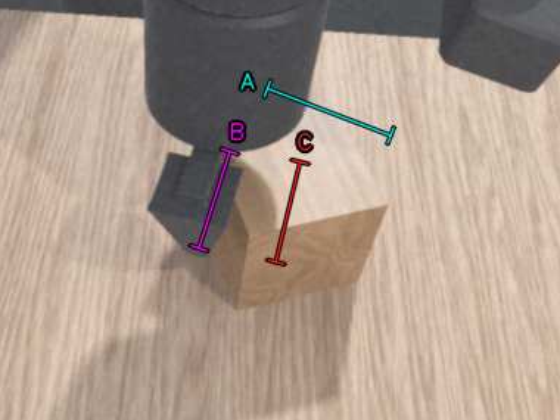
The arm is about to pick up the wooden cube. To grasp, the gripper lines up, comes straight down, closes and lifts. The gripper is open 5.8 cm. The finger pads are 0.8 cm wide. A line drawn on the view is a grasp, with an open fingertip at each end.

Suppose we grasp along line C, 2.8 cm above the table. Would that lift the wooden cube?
No.
